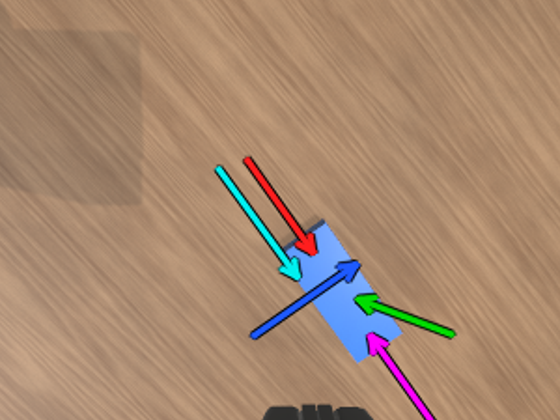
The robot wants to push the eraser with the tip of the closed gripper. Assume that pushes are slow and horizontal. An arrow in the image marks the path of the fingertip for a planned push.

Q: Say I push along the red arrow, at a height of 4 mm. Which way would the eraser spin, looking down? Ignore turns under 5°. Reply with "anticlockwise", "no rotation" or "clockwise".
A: no rotation
